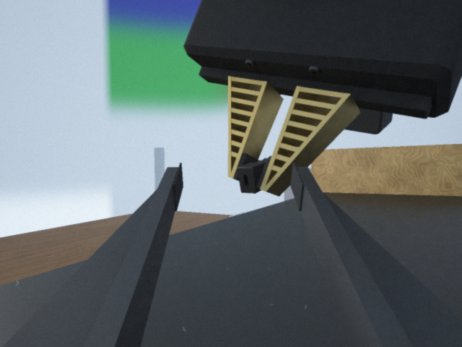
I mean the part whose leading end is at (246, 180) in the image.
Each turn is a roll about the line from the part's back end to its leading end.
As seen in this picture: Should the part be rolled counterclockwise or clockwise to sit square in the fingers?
Clockwise
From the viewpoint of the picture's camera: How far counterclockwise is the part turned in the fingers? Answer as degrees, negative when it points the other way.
+17
